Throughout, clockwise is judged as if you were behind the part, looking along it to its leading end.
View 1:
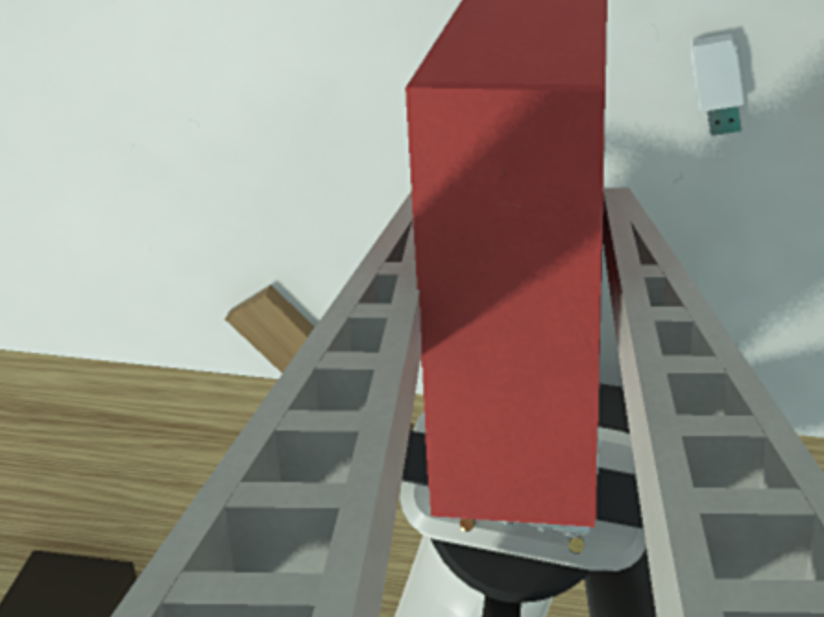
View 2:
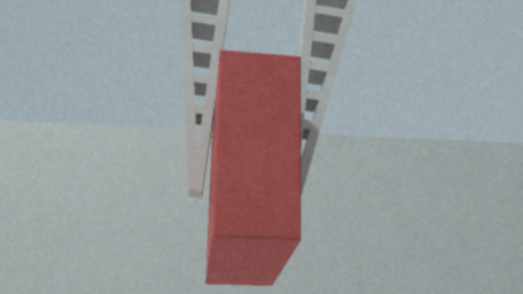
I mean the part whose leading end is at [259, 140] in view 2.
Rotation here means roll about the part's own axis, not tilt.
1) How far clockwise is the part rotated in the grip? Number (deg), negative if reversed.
5

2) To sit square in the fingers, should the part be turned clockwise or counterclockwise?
counterclockwise

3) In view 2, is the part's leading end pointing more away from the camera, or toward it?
toward
